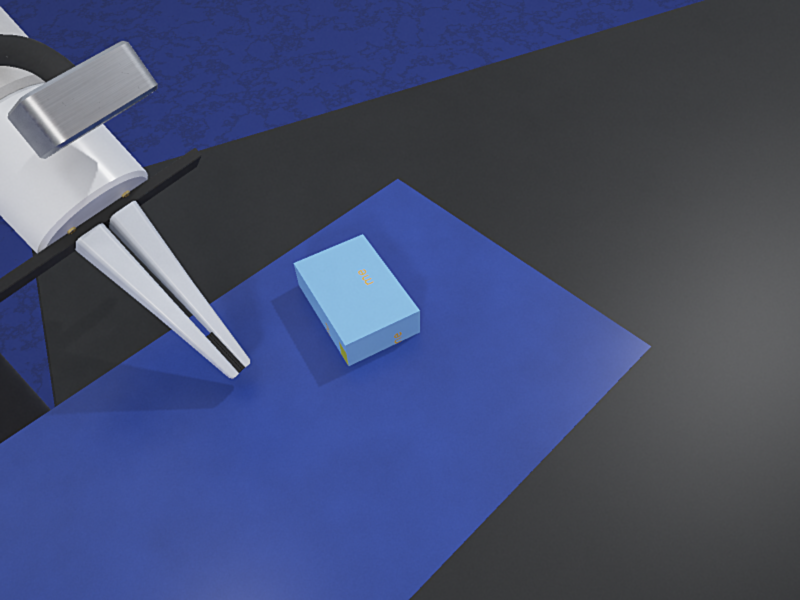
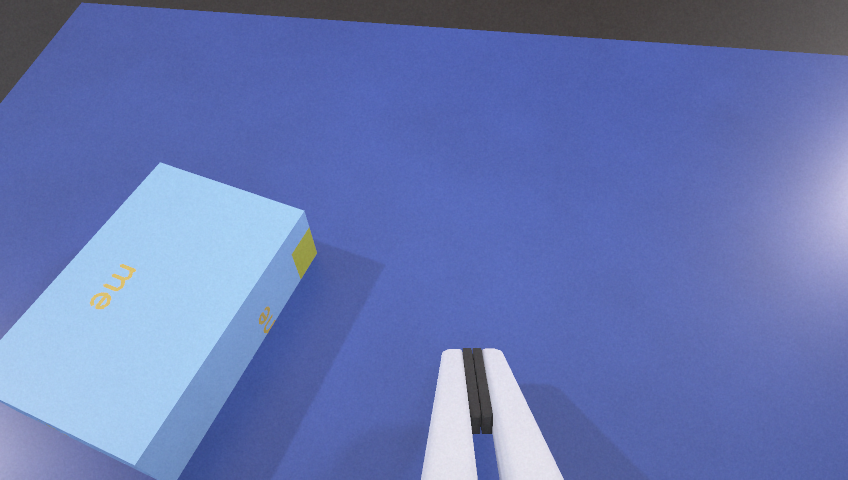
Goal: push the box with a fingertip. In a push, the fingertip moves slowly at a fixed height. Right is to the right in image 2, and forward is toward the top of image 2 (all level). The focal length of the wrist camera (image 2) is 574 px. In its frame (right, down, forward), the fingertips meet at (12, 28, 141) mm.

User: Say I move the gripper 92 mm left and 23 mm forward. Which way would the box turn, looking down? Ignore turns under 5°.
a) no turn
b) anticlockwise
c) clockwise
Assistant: b
